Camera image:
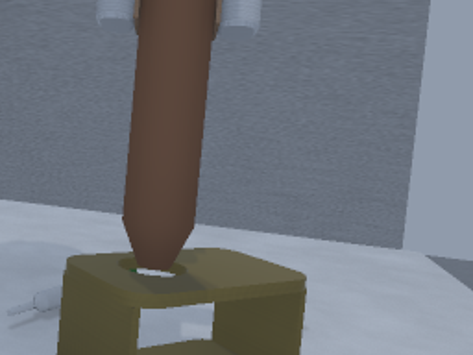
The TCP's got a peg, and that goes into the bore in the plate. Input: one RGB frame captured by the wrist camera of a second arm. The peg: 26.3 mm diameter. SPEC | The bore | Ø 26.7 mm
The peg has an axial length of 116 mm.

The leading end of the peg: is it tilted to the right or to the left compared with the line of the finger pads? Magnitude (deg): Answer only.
0°

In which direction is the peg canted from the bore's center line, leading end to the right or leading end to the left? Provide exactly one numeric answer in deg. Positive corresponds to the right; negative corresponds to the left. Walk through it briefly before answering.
Leading end at [154, 265]
50 mm back along its center line: [166, 129]
If it were straight, that would be at [166, 129]
The difference has a component of 0.0 px to the left
At about 2.79 px/mm, that's 0.0 / 2.79 = 0.0 mm
Its tail end leans asin(0.0 / 50) = 0° that way
Answer: 0

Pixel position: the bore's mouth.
[152, 266]

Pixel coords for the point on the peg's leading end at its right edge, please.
[170, 267]

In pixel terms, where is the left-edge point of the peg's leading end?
[137, 263]

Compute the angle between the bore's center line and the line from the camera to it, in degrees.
76

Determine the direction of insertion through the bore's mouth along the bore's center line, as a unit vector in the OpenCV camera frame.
[-0.08, 0.99, 0.06]

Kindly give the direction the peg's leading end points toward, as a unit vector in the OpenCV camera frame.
[-0.08, 0.99, 0.06]

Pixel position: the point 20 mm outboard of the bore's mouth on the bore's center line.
[157, 213]

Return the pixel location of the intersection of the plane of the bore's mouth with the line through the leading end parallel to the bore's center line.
[153, 269]

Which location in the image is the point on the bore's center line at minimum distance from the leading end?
[152, 262]
